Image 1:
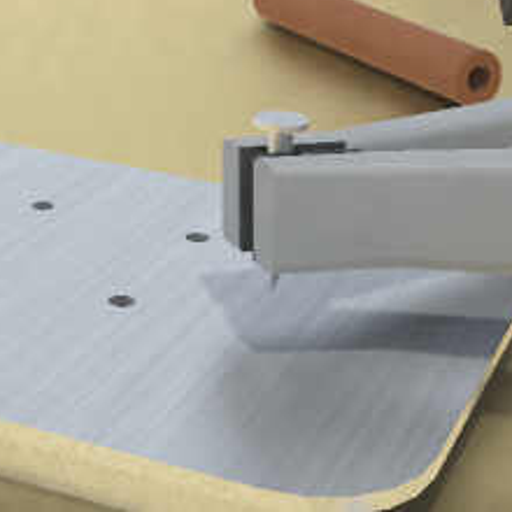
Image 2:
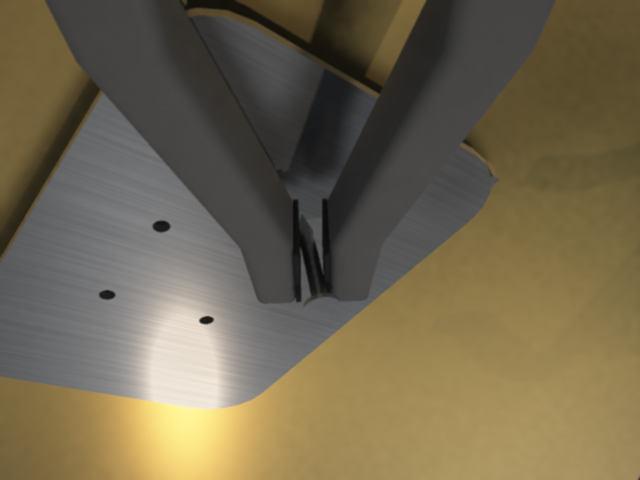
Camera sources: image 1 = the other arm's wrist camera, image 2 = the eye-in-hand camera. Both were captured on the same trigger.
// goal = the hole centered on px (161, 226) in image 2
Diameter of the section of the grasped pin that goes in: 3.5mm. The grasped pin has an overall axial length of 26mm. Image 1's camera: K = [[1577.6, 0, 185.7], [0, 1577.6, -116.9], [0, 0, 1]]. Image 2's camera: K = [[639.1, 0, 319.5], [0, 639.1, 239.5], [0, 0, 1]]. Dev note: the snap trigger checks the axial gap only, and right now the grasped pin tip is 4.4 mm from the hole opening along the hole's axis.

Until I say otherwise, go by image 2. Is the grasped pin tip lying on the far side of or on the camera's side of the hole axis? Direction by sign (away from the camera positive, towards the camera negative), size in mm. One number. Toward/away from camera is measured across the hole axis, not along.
-3.0

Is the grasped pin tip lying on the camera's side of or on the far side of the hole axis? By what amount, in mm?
Camera's side, 3.0 mm

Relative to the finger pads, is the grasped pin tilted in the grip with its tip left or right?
Left
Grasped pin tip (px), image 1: (271, 290)
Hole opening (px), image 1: (197, 237)
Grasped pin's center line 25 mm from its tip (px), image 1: (281, 127)
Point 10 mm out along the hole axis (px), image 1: (200, 180)
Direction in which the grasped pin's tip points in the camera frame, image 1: [-0.05, 0.99, 0.15]
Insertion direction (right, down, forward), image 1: [-0.05, 0.99, 0.15]
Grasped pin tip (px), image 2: (301, 215)
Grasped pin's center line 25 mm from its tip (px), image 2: (321, 303)
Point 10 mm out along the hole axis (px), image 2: (162, 259)
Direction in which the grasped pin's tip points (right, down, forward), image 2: [-0.18, -0.75, 0.64]
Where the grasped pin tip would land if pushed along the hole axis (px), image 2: (298, 201)
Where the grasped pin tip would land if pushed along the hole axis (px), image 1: (270, 318)
